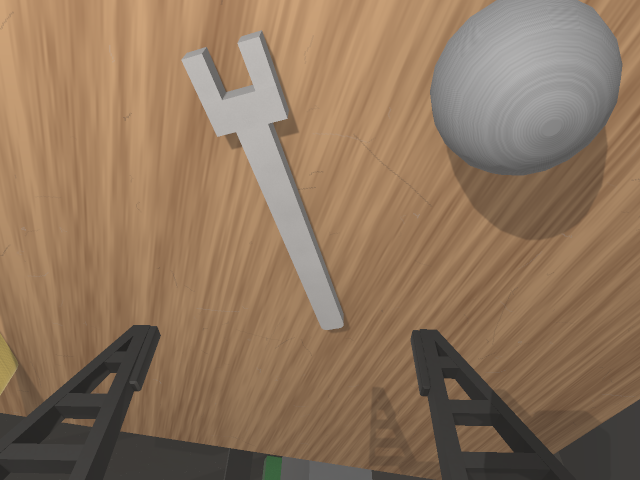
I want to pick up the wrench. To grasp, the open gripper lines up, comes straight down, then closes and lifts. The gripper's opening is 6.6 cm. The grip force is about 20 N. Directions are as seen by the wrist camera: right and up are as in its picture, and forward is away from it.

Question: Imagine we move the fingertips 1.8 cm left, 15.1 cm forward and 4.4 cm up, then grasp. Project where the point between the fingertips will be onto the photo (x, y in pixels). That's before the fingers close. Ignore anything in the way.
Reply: [276, 207]

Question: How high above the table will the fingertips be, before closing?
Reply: 0.6 cm

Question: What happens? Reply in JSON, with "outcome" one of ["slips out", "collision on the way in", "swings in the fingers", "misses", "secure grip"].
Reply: {"outcome": "secure grip"}
